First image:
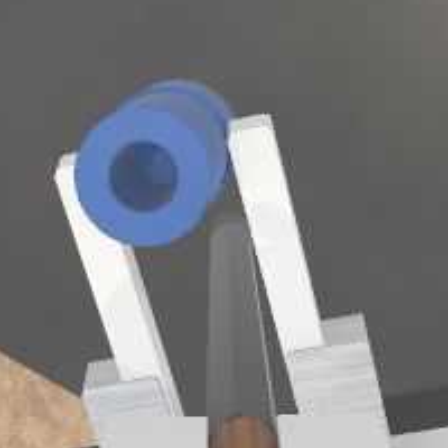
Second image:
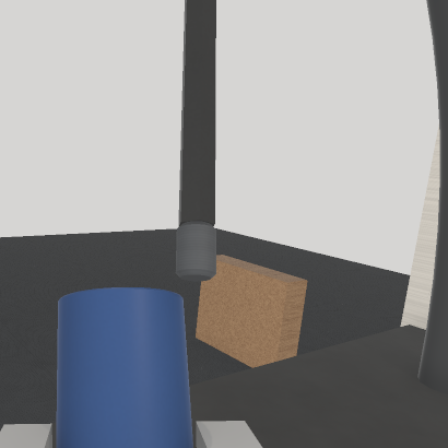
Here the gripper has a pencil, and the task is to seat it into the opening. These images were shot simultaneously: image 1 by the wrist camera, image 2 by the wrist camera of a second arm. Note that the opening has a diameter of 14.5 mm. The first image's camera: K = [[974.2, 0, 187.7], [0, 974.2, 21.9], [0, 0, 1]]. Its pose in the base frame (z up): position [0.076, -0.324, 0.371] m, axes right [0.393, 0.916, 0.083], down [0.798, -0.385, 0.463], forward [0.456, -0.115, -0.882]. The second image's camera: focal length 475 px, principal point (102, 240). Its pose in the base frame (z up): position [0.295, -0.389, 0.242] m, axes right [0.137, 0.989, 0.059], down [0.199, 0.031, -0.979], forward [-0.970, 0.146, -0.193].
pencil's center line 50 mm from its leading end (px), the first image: (235, 307)
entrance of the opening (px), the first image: (142, 176)
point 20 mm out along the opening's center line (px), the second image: (118, 220)
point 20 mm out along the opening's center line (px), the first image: (124, 195)
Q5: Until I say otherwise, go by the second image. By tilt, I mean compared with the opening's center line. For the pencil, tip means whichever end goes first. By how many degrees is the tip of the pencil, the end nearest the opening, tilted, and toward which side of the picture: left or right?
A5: 5.1° to the left
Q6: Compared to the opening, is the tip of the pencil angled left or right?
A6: Left.
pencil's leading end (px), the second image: (195, 278)
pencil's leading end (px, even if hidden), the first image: (230, 231)
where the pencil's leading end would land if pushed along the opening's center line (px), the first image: (231, 230)
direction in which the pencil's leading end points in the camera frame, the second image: [-0.07, 0.96, -0.28]
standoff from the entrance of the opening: 2 mm
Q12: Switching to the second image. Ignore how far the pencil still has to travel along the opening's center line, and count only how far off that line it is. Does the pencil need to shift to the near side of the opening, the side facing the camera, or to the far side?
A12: far
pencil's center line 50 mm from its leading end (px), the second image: (198, 71)
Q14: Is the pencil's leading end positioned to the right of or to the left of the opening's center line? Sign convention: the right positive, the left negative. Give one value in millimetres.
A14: 17
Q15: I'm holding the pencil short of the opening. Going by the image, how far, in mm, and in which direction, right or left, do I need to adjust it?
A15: 17 mm, left
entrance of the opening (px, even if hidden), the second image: (120, 300)
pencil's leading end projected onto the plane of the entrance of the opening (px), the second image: (196, 285)
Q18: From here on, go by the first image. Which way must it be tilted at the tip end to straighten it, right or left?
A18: right
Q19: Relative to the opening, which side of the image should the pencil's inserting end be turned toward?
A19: Right
